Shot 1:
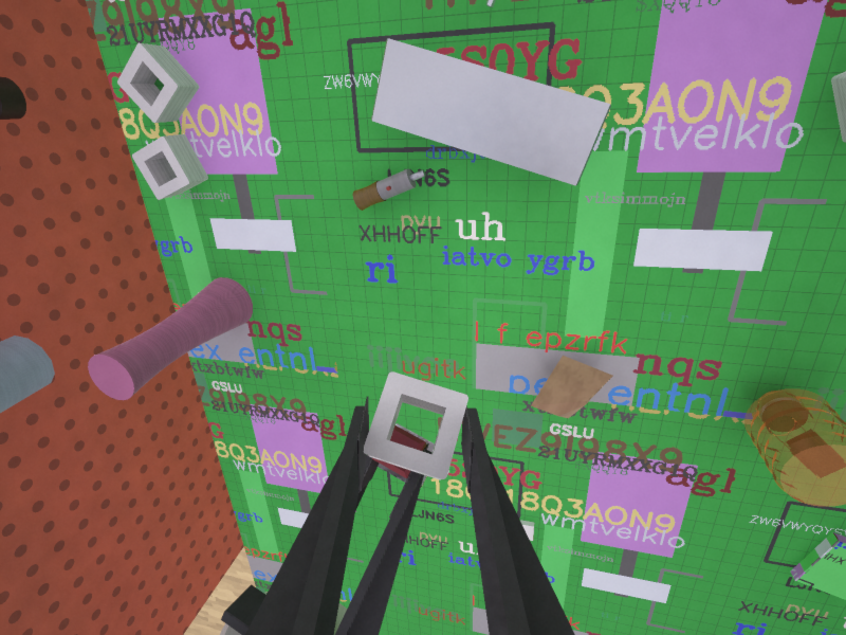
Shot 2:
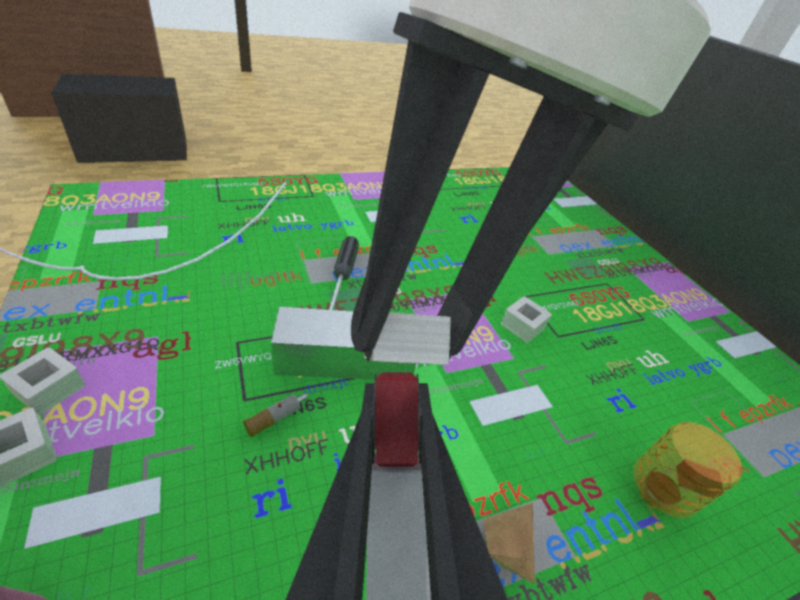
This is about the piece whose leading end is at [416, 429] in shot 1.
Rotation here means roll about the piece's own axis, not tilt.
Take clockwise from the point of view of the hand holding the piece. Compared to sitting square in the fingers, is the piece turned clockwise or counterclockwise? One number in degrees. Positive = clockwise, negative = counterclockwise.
+16
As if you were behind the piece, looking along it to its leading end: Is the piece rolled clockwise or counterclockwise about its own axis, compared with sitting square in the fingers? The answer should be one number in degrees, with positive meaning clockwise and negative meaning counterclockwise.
+16
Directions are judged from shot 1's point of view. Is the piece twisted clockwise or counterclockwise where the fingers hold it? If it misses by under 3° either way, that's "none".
clockwise
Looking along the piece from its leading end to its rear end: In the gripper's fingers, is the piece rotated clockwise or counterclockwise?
counterclockwise
